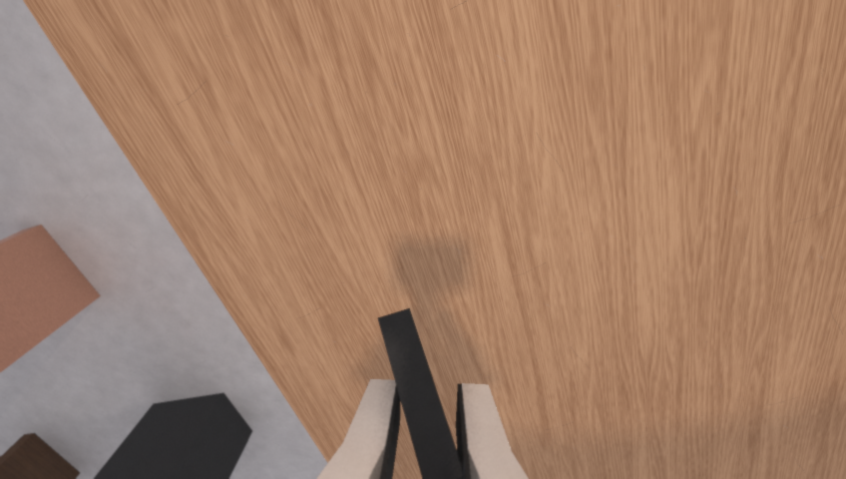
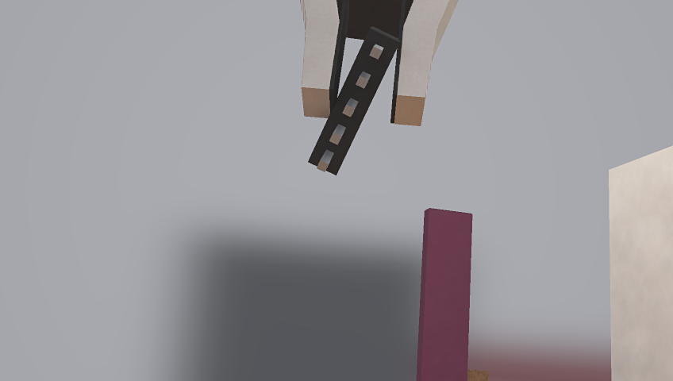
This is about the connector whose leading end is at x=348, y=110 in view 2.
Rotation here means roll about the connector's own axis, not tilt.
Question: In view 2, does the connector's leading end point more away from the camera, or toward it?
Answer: toward
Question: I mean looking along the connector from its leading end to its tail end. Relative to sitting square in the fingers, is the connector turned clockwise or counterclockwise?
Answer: clockwise
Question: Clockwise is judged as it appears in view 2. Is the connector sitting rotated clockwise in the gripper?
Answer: yes
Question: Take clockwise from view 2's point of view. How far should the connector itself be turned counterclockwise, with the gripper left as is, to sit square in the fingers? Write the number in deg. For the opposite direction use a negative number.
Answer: 21
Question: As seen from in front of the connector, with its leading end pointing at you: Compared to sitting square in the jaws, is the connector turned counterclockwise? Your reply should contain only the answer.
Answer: no
